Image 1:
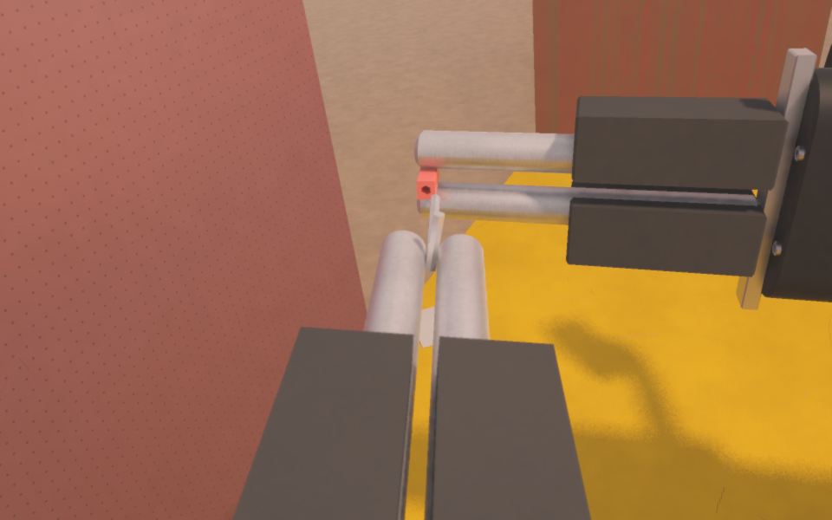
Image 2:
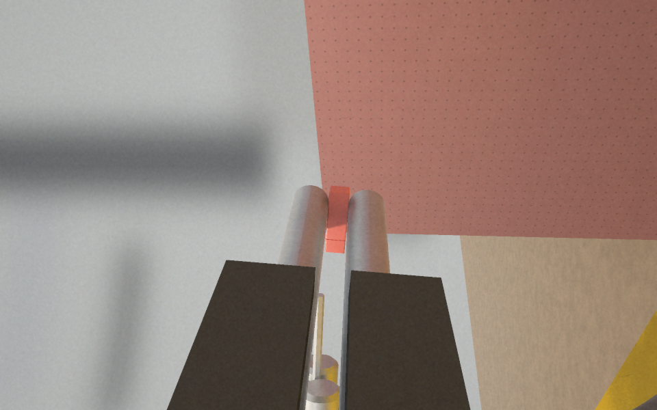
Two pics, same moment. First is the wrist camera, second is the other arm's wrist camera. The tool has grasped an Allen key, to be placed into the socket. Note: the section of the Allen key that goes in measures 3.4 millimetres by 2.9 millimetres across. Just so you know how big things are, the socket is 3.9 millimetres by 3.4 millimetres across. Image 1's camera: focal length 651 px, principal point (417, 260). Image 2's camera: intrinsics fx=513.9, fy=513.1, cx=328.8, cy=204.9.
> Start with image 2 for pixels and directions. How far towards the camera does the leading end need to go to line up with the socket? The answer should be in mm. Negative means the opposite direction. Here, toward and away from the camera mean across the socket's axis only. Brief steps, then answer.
Image 2: leading end at (320, 294), socket at (334, 248)
Image 1: leading end at (435, 198), socket at (425, 190)
Let g be the gap along the axis, d the offset away from image 2's camera, and s the offset to the right in image 2
s ≈ -4.3 mm
In image 2 it looks 17.9 mm out along the axis: 0.9 g - 0.44 d - 0.01 s = 17.9
In image 1 it looks 3.7 mm across the axis (right is positive): -0.97 d + 0.23 s = 3.7
Solving: g = 17.5 mm, d = -4.8 mm
Answer: -4.8
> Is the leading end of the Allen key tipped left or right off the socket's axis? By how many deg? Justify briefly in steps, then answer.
Leading end at (320, 294)
30 mm back along its center line: (317, 361)
If it were straight, that would be at (315, 358)
The difference has a component of 1.9 px right
At about 2.49 px/mm, that's 1.9 / 2.49 = 0.8 mm
Its back end leans asin(0.8 / 30) = 2° that way, so its leading end points left
Answer: 2 degrees left
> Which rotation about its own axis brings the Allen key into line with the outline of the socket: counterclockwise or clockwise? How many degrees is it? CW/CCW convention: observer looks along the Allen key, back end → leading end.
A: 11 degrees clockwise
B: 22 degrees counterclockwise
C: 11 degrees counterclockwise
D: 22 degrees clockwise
C
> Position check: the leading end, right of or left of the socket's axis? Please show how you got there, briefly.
Leading end at (320, 294), socket at (334, 248)
Gap along the axis ≈ 17.5 mm
Pushed straight in, it lands at (323, 253)
Its miss has a component of 11.5 px left
Scale that way ≈ 2.68 px/mm
Offset = 11.5 / 2.68 = 4.3 mm
Answer: left
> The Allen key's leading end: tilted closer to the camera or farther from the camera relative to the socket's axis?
farther
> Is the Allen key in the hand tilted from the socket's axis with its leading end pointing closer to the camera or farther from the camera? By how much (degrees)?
3 degrees farther
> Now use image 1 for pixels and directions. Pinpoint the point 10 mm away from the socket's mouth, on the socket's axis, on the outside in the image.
(423, 201)
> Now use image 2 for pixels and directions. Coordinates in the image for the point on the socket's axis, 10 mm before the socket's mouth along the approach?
(333, 272)
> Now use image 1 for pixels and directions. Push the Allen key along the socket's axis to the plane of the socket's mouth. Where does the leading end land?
(438, 179)
